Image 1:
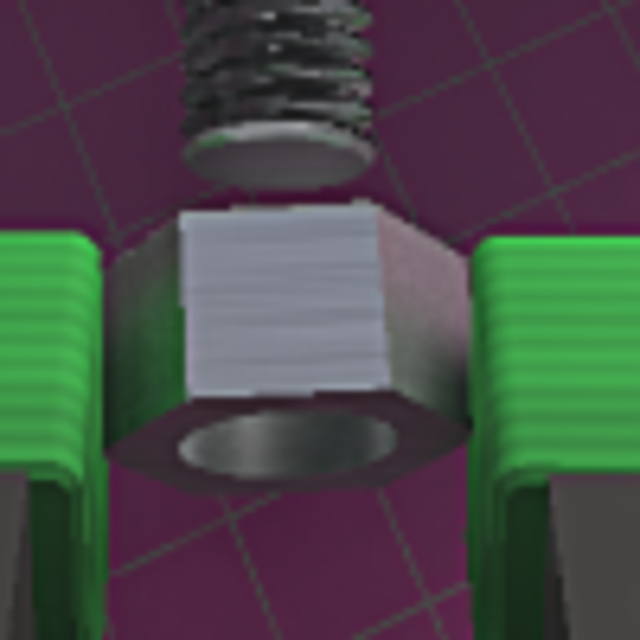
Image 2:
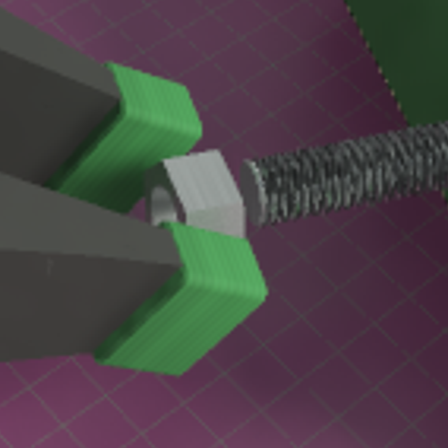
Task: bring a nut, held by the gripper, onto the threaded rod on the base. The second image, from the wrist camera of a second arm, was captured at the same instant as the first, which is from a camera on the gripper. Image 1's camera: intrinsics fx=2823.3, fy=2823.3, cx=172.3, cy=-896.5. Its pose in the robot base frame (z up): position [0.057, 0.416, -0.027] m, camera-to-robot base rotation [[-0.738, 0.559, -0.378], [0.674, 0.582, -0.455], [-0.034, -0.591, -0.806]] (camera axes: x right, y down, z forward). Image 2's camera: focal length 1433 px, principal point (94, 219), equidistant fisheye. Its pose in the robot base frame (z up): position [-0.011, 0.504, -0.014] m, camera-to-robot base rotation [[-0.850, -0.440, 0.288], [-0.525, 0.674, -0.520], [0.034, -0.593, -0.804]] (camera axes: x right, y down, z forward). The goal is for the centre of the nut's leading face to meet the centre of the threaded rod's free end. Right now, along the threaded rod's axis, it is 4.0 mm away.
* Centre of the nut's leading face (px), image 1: (278, 262)
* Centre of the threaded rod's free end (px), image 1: (277, 164)
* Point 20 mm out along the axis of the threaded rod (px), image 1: (280, 616)
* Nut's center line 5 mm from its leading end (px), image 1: (284, 368)
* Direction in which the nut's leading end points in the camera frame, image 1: [-0.04, -0.75, 0.66]
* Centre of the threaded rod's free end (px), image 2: (250, 193)
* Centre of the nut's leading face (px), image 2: (221, 211)
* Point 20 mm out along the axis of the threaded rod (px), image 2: (112, 221)
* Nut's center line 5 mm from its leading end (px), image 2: (188, 217)
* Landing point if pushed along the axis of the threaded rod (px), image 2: (247, 205)
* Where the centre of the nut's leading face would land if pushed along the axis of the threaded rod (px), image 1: (277, 180)

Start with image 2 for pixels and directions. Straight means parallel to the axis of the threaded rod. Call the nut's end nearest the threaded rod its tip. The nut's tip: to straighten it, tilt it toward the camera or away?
Toward, by 6°.

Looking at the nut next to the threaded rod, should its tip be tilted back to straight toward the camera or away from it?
Its tip should be tilted back toward the camera.

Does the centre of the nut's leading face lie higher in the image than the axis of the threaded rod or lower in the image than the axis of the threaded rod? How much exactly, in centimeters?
0.16 cm lower

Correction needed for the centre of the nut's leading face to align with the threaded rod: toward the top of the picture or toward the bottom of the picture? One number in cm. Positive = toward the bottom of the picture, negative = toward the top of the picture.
-0.16

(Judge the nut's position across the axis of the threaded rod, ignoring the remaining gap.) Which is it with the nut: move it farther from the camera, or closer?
Move it closer to the camera, 2.3 mm.
